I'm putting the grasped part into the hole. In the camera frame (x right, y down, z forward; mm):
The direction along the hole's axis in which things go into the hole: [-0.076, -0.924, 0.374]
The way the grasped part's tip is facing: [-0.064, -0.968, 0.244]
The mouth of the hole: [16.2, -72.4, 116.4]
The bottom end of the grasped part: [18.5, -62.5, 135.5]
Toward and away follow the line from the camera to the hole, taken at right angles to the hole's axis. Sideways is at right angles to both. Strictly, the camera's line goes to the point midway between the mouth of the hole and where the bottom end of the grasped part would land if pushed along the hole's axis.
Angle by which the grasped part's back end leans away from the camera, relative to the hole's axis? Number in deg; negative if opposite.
7

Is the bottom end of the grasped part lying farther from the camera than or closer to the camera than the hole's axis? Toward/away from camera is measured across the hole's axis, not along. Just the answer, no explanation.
farther

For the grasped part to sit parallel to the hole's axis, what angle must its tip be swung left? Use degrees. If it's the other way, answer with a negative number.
3
